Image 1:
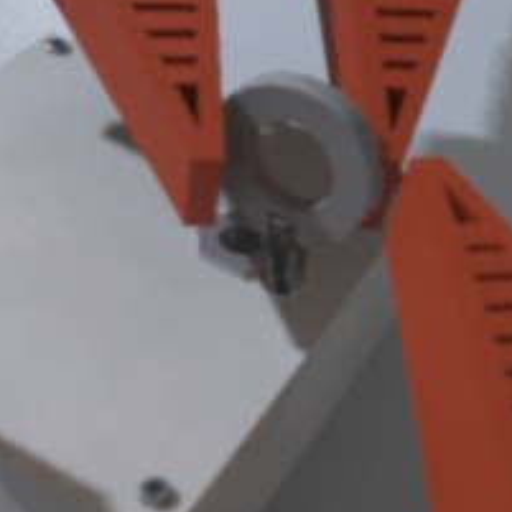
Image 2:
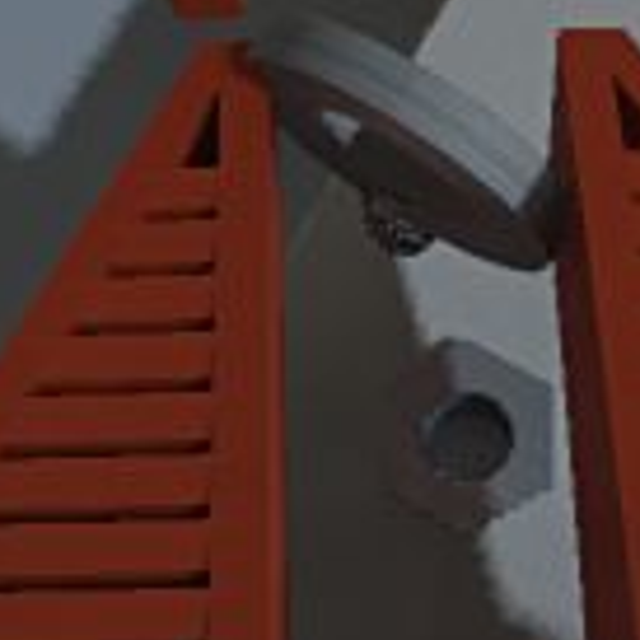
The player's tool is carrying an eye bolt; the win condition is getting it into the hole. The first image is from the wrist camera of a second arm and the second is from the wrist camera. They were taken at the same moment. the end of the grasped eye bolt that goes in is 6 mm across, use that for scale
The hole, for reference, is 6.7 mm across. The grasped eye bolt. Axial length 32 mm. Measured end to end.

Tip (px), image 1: (281, 285)
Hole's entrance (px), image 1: (241, 239)
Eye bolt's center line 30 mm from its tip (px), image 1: (301, 95)
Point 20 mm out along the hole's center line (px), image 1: (258, 130)
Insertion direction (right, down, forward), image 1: [-0.03, 0.75, 0.66]
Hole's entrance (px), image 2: (466, 435)
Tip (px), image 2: (402, 219)
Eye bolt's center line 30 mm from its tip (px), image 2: (408, 101)
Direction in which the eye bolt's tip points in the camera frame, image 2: [0.01, 0.24, 0.97]
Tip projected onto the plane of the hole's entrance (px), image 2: (405, 238)
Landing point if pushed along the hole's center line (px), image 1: (276, 311)
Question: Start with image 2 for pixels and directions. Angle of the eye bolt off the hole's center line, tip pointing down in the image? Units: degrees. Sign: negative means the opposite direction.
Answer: -3.6
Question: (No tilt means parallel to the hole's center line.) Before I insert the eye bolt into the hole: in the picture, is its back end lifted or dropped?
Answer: Dropped
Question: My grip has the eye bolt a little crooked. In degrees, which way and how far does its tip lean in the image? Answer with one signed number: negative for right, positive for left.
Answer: 2.9°
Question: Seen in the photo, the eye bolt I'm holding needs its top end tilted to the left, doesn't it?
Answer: Yes
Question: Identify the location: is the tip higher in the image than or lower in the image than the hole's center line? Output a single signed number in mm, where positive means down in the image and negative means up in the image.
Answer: -15.1
